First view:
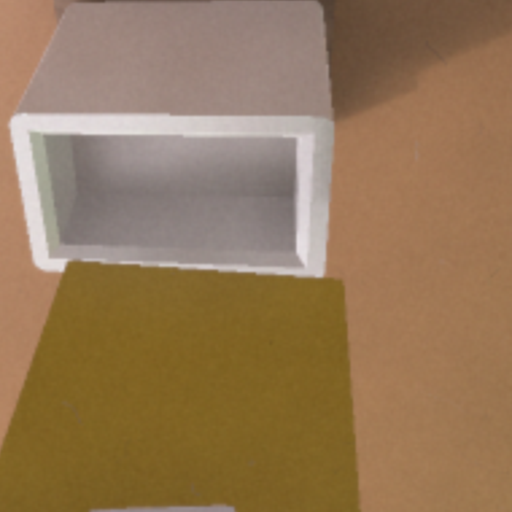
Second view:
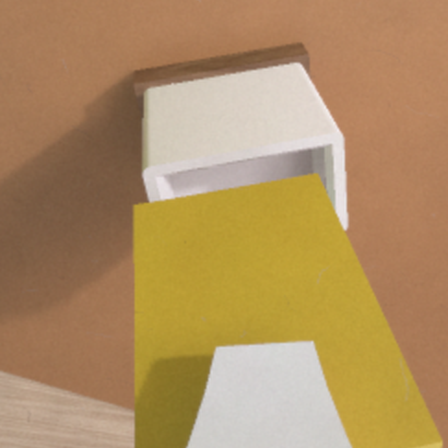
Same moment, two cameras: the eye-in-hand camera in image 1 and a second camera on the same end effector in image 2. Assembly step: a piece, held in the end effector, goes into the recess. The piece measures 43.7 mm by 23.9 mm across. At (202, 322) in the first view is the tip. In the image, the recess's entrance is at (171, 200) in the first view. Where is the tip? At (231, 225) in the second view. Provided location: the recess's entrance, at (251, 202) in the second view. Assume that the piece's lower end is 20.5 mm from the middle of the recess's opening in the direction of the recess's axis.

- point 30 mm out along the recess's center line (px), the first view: (150, 317)
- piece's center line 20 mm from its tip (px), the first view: (189, 415)
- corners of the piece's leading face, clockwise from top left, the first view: (72, 260), (338, 279), (327, 382), (82, 360)
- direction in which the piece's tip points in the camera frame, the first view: [0.16, -0.54, 0.83]
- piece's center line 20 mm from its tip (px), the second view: (245, 286)
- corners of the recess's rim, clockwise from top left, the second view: (164, 180), (325, 150), (330, 221), (180, 250)
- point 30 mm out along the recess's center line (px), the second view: (270, 277)
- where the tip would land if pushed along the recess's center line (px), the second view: (222, 178)
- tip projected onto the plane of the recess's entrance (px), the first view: (210, 244)
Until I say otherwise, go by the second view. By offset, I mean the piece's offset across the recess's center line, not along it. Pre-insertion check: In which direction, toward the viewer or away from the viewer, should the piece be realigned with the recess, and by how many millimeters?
Away from the viewer, 10.3 mm
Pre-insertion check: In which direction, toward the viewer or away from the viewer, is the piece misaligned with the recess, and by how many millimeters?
Toward the viewer, 10.3 mm
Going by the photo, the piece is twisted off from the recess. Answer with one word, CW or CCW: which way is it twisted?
CW
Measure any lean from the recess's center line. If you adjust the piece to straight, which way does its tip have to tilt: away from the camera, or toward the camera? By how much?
Away from the camera, 2 degrees
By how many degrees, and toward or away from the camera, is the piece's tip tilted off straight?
2 degrees, toward the camera.
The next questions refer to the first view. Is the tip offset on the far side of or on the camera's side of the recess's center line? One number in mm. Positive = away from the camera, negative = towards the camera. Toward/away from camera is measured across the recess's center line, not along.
8.8
